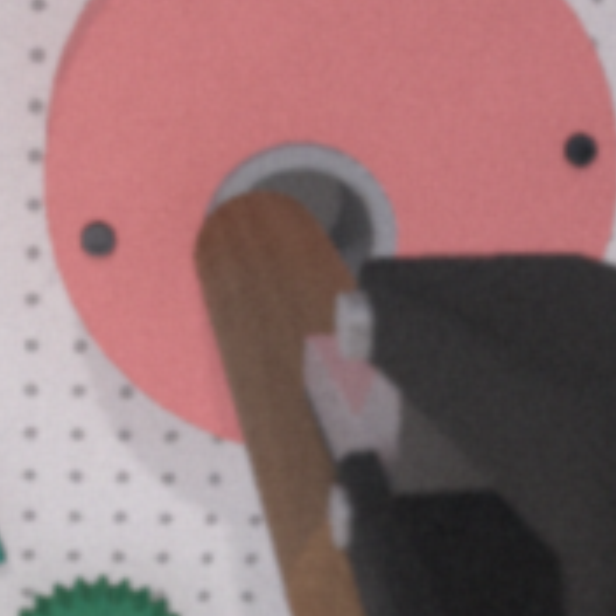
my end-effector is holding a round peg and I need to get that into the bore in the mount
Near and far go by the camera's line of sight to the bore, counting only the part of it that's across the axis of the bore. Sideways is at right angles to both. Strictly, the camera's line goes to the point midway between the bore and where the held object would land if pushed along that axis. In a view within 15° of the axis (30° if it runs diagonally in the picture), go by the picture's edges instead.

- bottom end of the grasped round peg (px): [260, 254]
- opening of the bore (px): [302, 243]
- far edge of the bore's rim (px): [333, 305]
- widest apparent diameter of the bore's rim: 149 px
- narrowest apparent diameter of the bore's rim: 140 px
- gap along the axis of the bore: 5.1 mm
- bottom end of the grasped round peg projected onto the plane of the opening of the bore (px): [255, 244]
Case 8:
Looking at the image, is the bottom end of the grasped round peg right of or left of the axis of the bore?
left
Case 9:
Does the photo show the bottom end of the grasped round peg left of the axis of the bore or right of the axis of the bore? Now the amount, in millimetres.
left, 6.8 mm
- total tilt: 0°
